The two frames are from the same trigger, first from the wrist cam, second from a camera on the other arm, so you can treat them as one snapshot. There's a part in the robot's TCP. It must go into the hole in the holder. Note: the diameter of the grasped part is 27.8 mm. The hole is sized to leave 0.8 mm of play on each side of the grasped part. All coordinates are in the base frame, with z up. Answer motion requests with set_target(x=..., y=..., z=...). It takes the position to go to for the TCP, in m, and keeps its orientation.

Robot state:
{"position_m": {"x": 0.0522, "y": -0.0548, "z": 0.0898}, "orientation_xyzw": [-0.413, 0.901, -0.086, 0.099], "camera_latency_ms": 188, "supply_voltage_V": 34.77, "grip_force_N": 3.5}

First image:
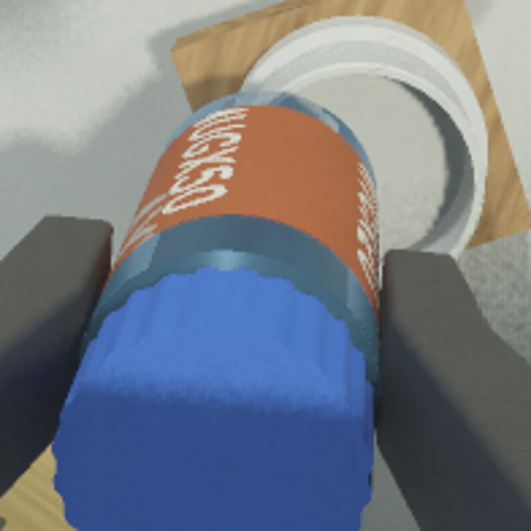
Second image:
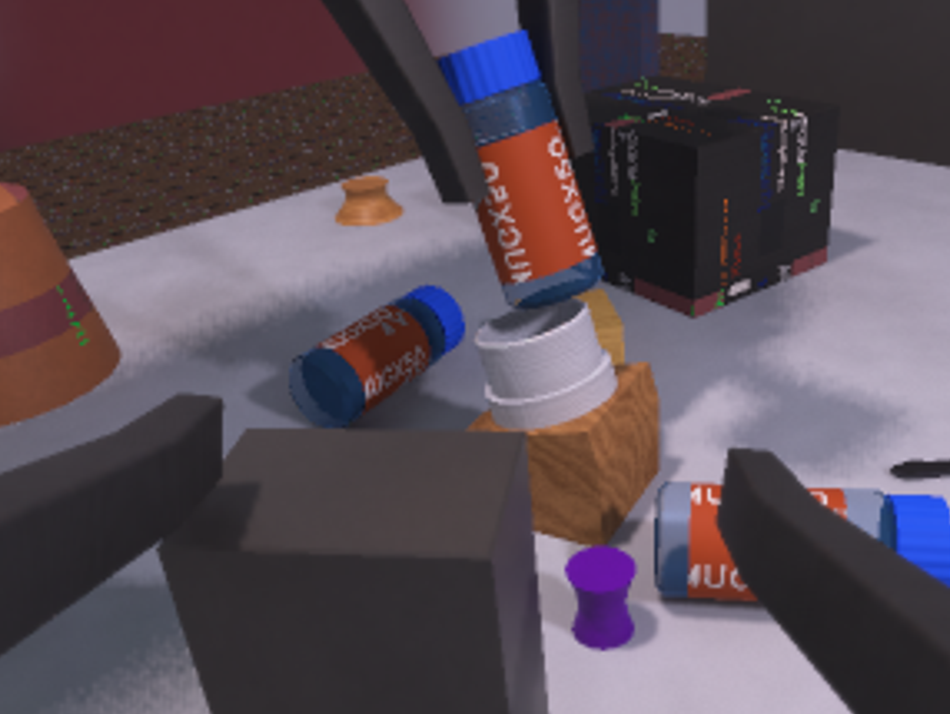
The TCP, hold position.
set_target(x=0.0522, y=-0.0548, z=0.0898)
